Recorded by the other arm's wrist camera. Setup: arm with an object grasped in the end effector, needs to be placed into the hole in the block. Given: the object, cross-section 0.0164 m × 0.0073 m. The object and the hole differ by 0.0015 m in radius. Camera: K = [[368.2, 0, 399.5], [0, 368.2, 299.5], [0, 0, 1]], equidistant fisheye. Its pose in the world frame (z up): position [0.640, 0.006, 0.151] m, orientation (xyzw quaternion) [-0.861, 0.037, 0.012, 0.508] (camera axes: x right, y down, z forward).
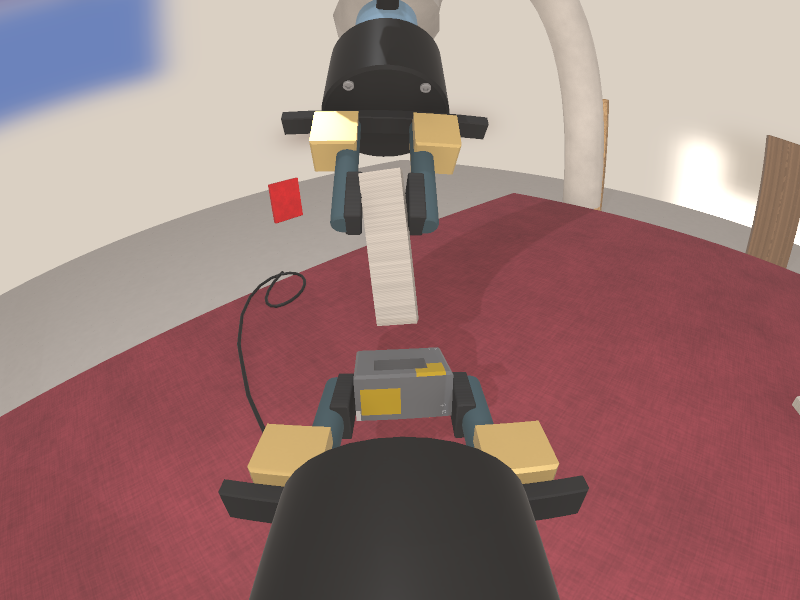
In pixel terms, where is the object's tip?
(398, 322)
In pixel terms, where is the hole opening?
(400, 364)
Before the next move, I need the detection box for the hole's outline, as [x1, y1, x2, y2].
[374, 358, 427, 370]
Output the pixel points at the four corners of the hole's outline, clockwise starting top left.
(374, 360), (423, 358), (427, 367), (374, 370)
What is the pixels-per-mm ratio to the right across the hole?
2.7
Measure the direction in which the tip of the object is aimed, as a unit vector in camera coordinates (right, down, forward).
[0.11, 0.97, 0.21]
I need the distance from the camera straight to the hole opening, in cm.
13.8 cm
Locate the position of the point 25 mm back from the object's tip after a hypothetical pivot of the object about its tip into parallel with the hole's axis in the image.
(396, 261)
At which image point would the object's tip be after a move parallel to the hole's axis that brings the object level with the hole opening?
(398, 347)
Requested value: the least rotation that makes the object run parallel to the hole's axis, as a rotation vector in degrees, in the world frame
[0, 5, -1]
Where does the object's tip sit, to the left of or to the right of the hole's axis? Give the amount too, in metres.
0.000 m
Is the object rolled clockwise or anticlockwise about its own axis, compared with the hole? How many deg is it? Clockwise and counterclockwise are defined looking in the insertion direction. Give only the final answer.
12 degrees clockwise
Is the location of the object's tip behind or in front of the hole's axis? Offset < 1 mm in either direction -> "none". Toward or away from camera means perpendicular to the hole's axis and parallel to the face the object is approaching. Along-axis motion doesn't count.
behind
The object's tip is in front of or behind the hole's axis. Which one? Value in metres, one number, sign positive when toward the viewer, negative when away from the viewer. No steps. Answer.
-0.018
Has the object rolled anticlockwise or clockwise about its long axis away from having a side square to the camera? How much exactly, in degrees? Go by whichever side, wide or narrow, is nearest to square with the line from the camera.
10 degrees clockwise
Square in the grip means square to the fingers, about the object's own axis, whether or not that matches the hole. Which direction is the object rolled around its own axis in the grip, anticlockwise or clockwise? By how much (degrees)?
12 degrees clockwise
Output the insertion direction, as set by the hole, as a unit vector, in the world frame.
[-0.05, -0.29, -0.95]
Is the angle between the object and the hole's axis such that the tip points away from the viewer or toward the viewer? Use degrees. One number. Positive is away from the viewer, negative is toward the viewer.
0
